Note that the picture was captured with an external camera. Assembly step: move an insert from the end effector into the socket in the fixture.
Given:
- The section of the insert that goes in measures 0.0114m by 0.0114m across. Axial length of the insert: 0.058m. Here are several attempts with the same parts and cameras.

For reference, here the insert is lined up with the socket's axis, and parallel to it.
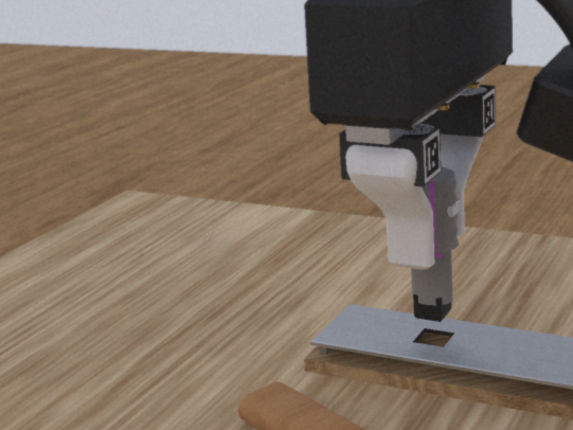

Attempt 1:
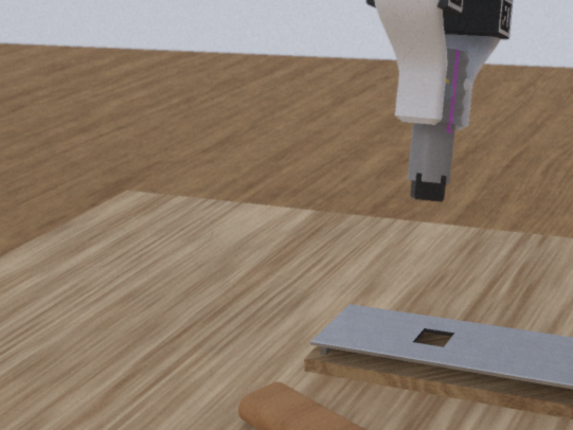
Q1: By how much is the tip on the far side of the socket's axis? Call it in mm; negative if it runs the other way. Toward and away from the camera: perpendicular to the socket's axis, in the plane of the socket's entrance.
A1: -1
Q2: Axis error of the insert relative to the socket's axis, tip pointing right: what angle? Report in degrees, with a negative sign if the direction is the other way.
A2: -8
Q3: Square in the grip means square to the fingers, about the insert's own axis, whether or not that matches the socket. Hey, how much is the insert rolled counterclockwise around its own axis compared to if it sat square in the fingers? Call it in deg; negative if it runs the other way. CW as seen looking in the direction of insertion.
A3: +29

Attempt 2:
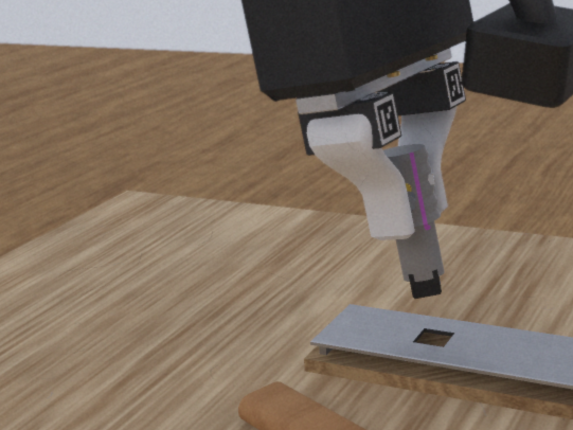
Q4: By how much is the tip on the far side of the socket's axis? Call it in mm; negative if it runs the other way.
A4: +4
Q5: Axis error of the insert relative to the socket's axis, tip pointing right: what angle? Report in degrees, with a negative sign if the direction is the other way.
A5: +9
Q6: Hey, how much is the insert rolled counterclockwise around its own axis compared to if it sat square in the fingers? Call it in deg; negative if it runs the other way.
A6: +26

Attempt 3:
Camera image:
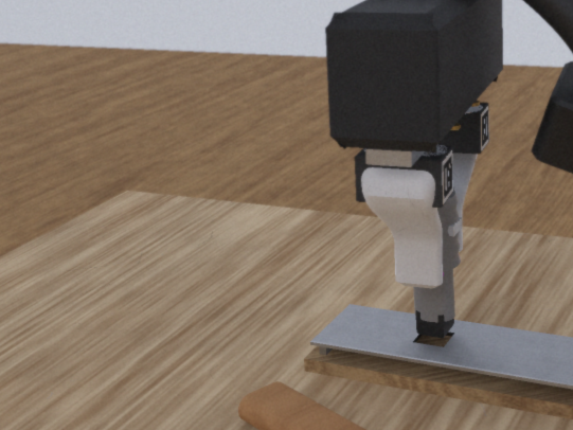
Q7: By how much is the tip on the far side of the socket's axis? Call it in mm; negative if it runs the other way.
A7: +2
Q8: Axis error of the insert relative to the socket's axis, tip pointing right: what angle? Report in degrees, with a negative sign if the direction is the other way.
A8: +1
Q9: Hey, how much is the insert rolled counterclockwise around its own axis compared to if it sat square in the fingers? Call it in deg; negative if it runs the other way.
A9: -8

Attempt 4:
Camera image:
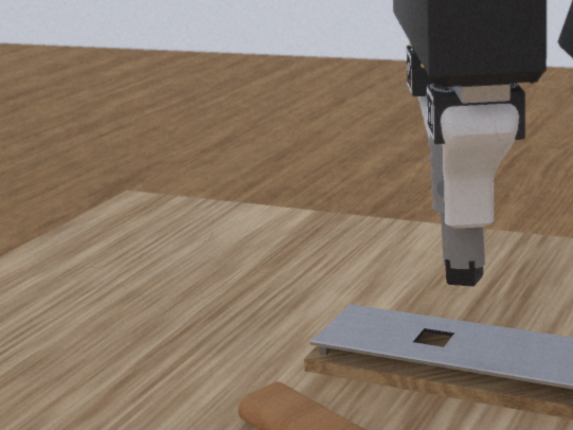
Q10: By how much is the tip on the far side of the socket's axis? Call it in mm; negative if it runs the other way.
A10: -5
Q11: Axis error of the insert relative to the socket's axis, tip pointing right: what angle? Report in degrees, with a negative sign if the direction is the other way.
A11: +2
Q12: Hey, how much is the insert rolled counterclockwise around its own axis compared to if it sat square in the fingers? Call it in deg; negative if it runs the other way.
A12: -26

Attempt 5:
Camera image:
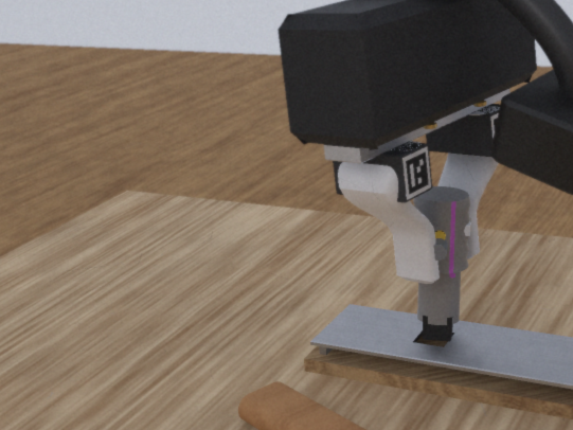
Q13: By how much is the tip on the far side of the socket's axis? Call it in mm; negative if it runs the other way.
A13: -1
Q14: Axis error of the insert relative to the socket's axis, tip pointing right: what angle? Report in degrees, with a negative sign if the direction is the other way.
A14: -4
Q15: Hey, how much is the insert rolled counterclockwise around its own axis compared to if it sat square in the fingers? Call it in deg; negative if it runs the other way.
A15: +30

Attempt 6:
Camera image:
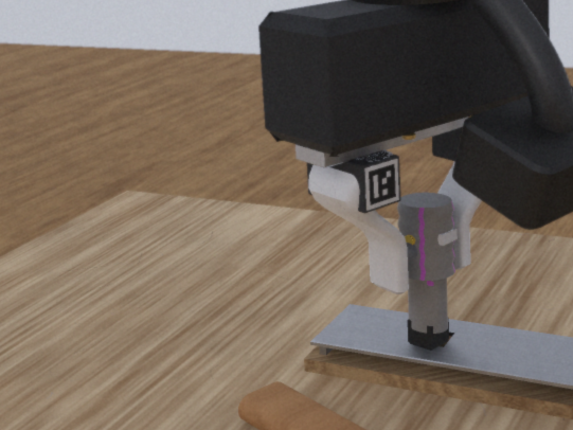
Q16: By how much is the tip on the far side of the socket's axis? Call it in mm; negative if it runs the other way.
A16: -5
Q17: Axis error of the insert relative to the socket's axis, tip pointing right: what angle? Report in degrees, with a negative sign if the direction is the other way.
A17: -1
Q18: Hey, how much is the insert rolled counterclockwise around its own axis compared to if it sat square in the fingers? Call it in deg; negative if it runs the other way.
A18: +9

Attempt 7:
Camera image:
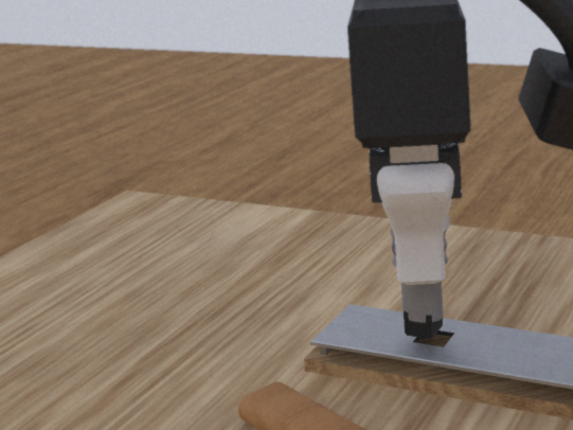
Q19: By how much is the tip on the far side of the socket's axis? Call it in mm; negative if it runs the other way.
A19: -1
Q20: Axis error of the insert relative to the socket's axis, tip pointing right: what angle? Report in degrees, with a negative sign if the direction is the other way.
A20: +1
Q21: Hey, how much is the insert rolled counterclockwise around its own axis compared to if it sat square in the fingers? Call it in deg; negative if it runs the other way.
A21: -24
